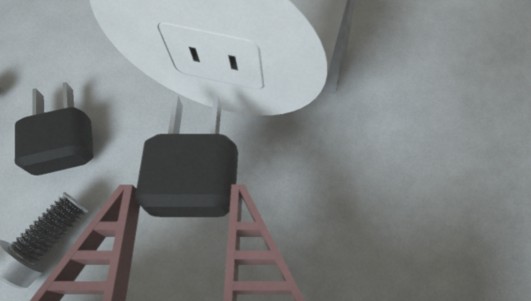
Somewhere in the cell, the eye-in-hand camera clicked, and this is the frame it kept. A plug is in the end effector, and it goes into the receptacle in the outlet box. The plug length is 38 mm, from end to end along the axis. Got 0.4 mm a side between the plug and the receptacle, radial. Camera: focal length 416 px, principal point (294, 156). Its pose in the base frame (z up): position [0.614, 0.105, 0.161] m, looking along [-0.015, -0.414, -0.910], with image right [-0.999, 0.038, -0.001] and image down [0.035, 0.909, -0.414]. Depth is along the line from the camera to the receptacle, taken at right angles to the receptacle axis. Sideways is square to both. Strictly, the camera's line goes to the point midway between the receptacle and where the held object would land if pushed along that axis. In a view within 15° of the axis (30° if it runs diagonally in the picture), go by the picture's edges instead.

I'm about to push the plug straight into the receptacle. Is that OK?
Not yet. Swing the plug's back end 13 degrees to the left and 6 degrees away from the viewer, pivoting on its tip. Shift the plug 10 mm toward the viewer. Then guide it straight in.
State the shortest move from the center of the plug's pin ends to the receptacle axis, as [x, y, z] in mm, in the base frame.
[-3.4, 1.0, 9.2]
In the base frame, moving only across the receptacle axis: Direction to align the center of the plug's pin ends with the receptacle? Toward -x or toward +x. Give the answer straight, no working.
-x
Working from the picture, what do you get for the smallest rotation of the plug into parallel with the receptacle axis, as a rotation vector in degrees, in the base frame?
[0, 0, -14]
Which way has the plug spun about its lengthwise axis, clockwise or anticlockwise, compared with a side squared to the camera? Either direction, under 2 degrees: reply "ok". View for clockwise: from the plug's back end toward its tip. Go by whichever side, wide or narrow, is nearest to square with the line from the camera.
Anticlockwise
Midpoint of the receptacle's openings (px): (213, 58)
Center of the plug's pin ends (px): (198, 99)
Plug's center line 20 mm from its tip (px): (191, 155)
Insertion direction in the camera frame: [0.25, -0.88, 0.40]
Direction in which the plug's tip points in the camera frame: [0.00, -0.91, 0.42]
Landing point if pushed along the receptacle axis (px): (208, 74)
